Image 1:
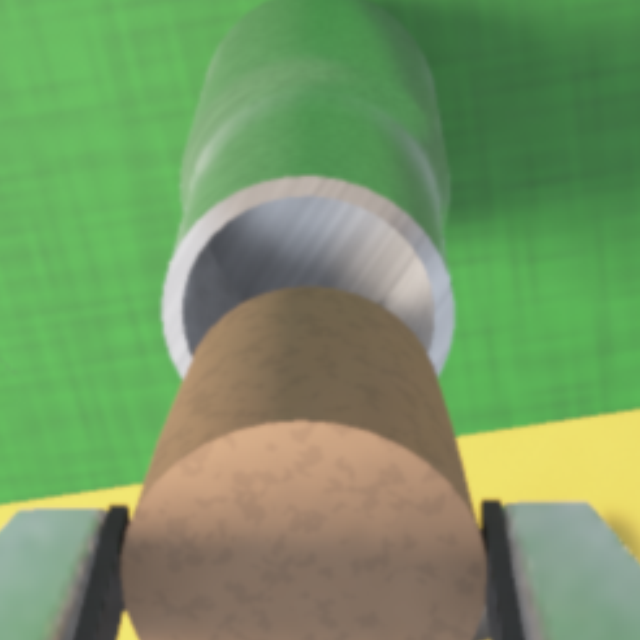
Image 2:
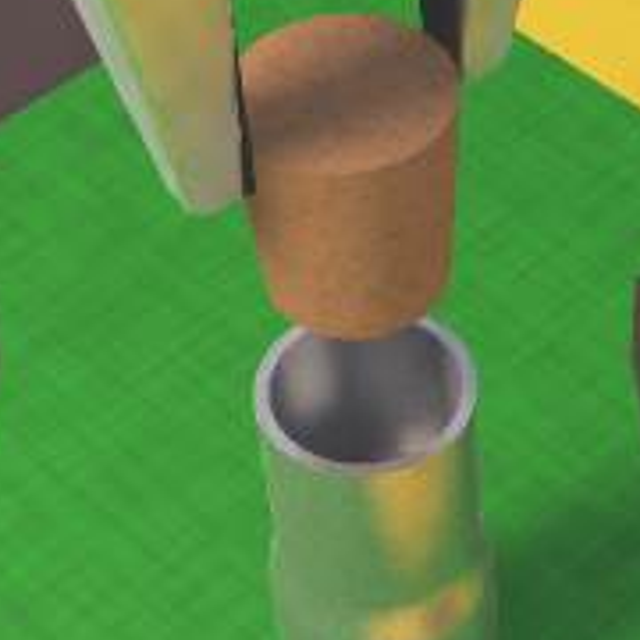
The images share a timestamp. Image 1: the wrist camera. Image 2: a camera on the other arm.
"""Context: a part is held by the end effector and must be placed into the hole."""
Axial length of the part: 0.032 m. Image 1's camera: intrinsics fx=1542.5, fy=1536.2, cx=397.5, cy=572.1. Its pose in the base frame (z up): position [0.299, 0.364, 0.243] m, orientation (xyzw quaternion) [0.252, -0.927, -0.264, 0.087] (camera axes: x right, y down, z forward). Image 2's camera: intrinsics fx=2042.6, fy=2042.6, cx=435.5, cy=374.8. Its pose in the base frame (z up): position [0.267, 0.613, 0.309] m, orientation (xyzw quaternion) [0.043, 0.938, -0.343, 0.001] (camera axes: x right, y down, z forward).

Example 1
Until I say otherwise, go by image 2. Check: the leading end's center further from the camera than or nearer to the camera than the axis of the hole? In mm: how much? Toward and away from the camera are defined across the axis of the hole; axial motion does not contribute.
1.0 mm further
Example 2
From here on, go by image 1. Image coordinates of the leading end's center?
(312, 407)
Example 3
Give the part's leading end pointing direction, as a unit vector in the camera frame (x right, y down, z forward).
[-0.03, -0.53, 0.85]
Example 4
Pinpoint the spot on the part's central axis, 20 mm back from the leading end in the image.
(308, 509)
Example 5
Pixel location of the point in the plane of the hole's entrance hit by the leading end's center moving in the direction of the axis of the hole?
(316, 313)
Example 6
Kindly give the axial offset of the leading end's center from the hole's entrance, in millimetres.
23.6
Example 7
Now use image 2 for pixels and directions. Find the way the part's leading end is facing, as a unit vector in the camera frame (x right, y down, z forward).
[0.03, 0.64, 0.76]
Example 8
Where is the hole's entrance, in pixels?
(365, 387)
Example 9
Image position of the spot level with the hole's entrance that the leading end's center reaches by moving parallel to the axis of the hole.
(367, 381)
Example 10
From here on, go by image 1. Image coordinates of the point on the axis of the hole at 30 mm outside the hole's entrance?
(302, 443)
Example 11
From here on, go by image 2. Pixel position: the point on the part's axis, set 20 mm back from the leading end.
(348, 162)
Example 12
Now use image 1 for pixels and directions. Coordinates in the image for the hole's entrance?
(308, 318)
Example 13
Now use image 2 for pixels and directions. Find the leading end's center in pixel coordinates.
(357, 269)
